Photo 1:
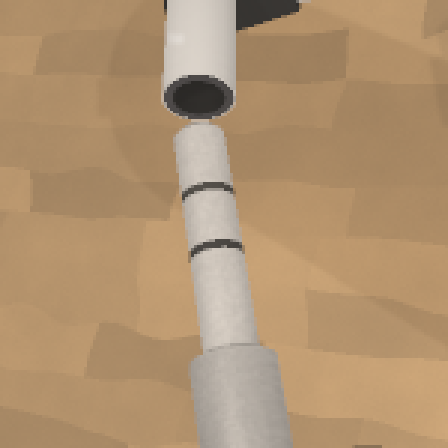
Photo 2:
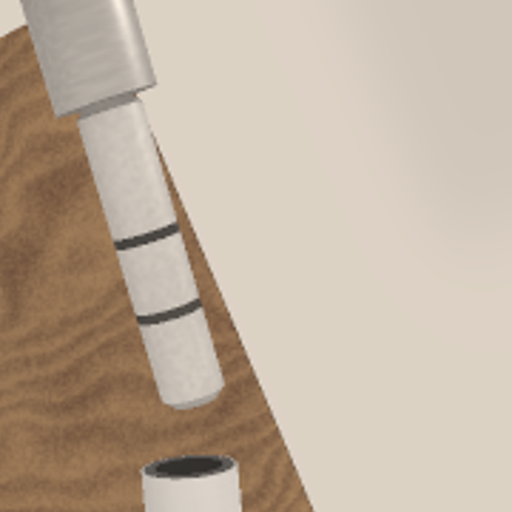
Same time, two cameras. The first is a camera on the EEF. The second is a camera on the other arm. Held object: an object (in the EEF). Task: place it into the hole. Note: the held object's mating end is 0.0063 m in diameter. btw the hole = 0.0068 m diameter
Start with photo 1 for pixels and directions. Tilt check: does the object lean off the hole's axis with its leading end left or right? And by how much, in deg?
left, 9°

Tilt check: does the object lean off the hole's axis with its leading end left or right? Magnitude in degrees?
left, 9°

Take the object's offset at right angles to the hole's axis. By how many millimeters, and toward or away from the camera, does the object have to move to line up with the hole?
1.4 mm away from the camera.

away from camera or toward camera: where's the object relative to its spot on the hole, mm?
toward camera, 1.4 mm

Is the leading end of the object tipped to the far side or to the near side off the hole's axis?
near side

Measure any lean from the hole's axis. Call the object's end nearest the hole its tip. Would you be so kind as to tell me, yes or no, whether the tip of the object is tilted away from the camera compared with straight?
No
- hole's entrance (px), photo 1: [198, 97]
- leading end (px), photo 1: [198, 131]
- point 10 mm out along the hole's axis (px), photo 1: [197, 158]
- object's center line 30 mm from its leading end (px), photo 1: [232, 361]
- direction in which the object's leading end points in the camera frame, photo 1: [-0.09, -0.86, 0.50]
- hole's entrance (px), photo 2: [188, 466]
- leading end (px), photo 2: [195, 400]
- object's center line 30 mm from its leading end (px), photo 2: [106, 101]
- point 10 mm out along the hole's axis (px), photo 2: [179, 368]
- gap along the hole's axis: 6.7 mm
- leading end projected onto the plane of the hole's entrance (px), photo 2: [201, 466]
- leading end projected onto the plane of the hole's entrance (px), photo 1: [199, 90]
